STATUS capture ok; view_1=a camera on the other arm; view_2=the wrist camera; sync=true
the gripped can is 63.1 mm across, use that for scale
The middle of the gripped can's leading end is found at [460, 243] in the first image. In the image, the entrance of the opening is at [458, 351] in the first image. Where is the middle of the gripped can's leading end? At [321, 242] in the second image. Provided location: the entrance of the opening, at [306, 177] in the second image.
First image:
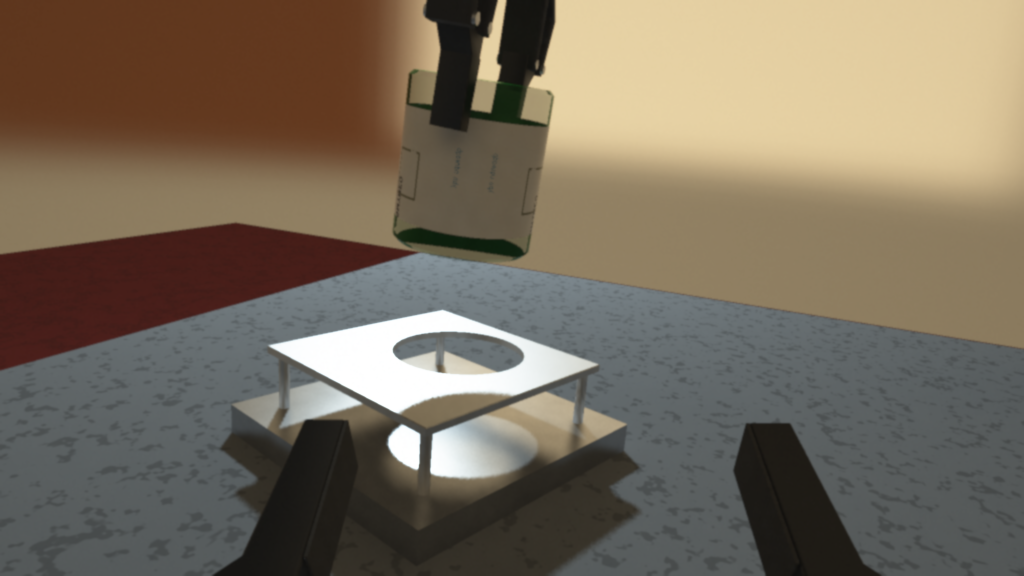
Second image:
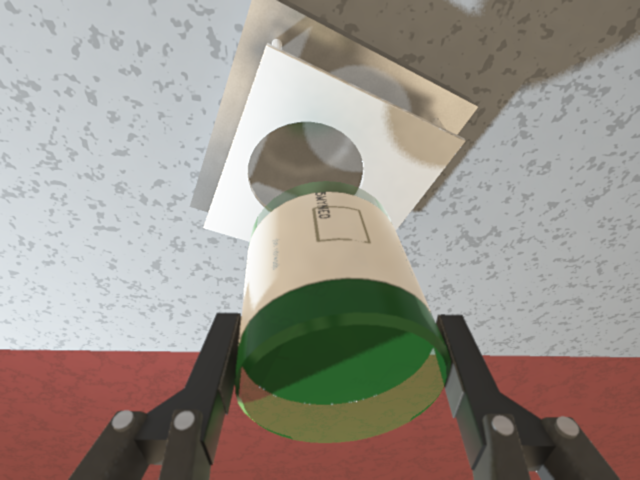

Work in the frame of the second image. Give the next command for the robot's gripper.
Swing the gripped can's rear end 2° to the left and 5° further from the camera, pivoting on its leading end. Shift the gripped can 5.9 mm to the left. Then push it straight in.
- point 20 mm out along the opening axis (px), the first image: [461, 311]
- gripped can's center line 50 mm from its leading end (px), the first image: [475, 134]
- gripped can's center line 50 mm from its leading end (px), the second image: [335, 330]
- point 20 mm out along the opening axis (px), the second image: [307, 198]
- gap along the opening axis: 54.3 mm
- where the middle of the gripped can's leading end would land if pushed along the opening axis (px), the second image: [316, 177]
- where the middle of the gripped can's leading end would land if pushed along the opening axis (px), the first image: [454, 354]
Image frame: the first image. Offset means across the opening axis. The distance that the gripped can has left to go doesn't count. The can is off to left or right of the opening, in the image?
Left
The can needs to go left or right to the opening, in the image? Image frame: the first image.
Right
